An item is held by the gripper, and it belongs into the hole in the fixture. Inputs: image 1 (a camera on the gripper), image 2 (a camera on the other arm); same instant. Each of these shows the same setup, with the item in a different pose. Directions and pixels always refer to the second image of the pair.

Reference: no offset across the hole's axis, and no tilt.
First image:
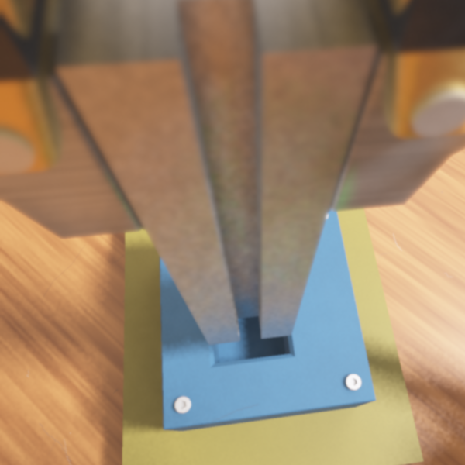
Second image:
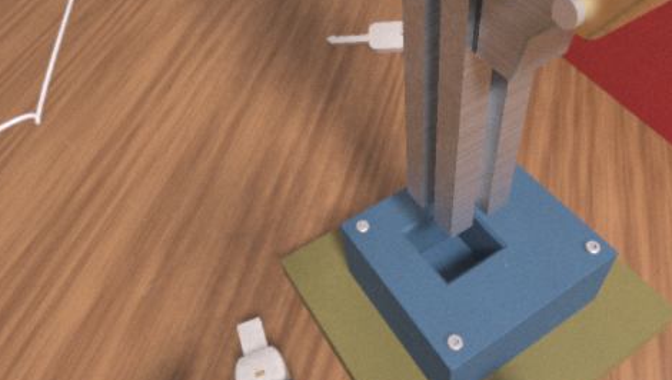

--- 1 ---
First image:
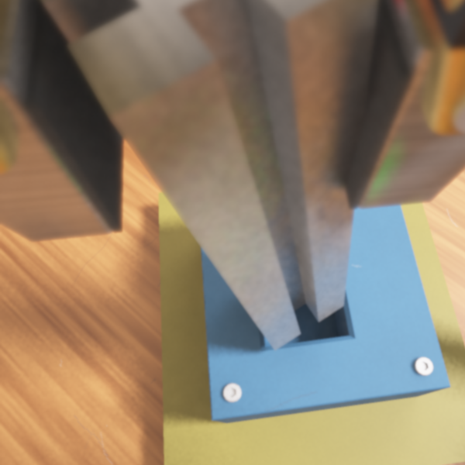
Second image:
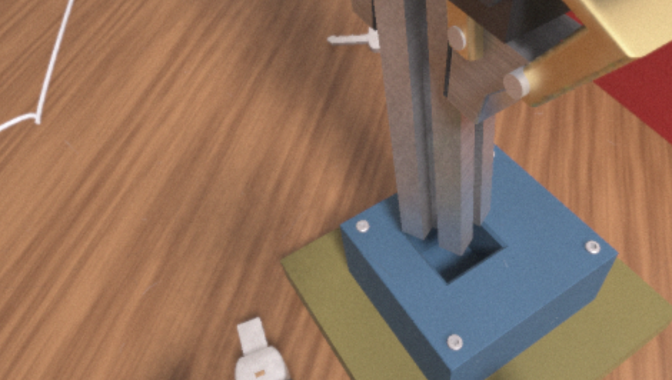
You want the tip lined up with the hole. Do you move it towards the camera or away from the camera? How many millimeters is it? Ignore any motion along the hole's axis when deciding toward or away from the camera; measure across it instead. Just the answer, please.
towards, 2.7 mm
